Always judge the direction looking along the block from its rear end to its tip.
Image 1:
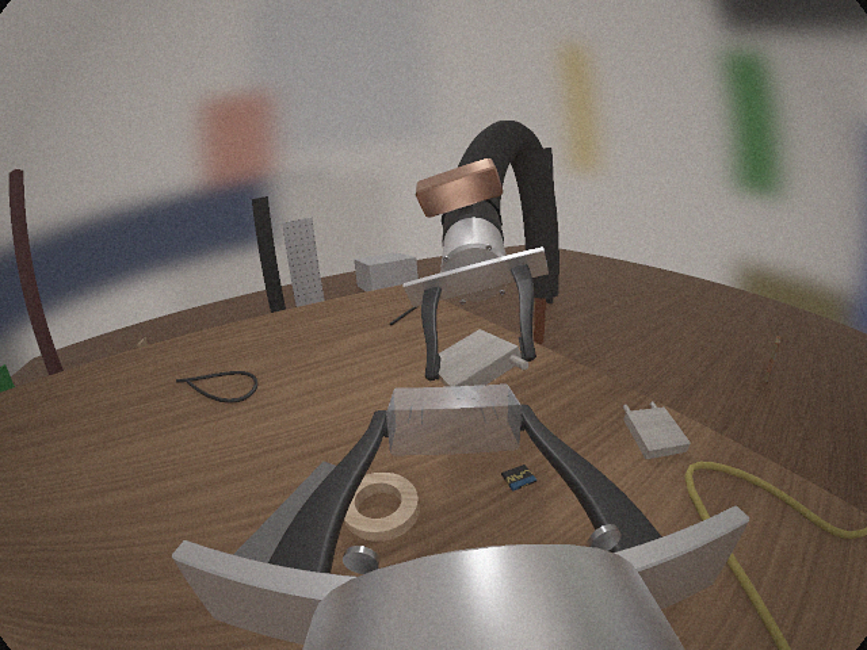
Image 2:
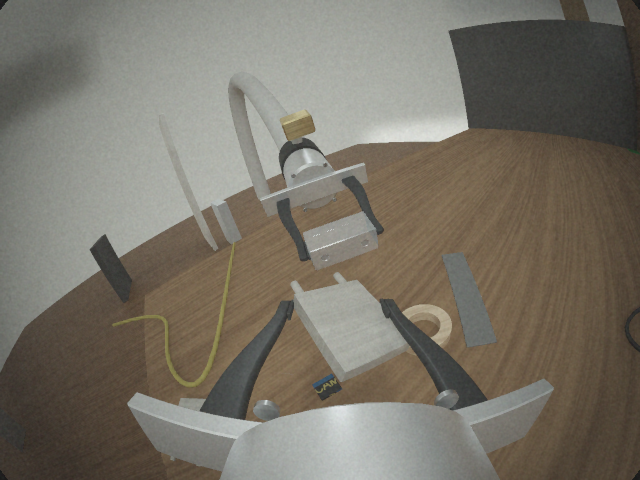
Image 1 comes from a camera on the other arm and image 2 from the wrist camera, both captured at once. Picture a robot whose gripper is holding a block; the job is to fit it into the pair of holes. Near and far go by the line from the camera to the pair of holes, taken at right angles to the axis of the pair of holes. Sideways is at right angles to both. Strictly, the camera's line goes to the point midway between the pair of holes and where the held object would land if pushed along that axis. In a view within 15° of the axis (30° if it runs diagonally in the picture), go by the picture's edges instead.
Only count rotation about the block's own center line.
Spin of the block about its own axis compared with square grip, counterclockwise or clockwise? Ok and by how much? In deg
clockwise, 10°
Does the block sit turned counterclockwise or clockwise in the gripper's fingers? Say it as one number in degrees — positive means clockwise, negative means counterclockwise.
10
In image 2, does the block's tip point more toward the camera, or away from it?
away
